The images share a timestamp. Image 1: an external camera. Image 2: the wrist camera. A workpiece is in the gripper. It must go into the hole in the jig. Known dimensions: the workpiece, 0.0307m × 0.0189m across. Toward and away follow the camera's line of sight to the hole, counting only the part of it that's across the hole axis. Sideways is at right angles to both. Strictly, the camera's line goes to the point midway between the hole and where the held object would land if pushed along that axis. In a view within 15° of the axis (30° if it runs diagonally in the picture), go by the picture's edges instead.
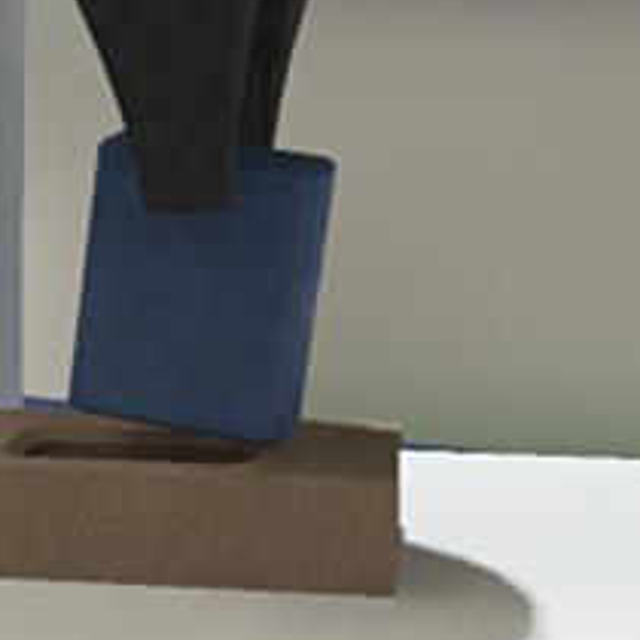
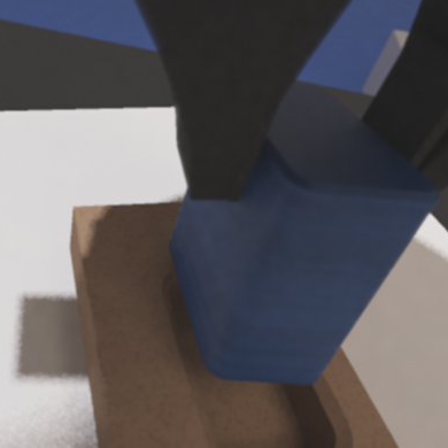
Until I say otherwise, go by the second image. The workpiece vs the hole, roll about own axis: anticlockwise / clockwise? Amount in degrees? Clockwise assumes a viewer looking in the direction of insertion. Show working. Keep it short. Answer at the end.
Across its leading end, its midline runs from (186, 300) to (278, 306)
Matched to the hole, that would run from (188, 304) to (276, 303)
So it's rolled about 6° clockwise
Answer: Clockwise, 6°
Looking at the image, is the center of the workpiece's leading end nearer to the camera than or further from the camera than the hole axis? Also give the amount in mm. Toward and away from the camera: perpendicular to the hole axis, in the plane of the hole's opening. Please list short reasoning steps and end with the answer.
The second image: leading end at (233, 303), hole at (245, 351)
The first image: leading end at (184, 414), hole at (135, 444)
Let g be the gap along the axis, d the offset away from the second image's camera, and s the offset to the right in the second image
s ≈ -5.3 mm
In the second image it looks 5.7 mm out along the axis: 0.56 g + 0.82 d + 0.04 s = 5.7
In the first image it looks 4.3 mm out along the axis: 0.98 g - 0.15 d - 0.11 s = 4.3
Solving: g = 4.4 mm, d = 4.2 mm
Answer: Further, 4.2 mm
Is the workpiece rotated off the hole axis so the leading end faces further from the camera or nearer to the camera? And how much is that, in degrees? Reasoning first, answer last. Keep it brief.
If it were straight, the workpiece would be seen about 38° from end-on
It's seen about 46° from end-on
Its top leans 46 - 38 = 8° further from the camera, so its leading end points nearer to the camera
Answer: Nearer, 8°
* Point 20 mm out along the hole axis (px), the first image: (136, 302)
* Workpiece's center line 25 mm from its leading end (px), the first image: (207, 239)
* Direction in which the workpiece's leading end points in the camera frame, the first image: [-0.12, 0.98, 0.19]
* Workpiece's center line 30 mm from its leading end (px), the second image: (293, 169)
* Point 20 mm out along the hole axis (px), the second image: (284, 285)
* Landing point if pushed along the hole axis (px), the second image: (226, 316)
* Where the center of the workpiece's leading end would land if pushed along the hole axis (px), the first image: (184, 445)
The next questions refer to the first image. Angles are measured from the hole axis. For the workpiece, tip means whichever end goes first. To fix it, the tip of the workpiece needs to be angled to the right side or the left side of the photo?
It needs to be angled to the right side.
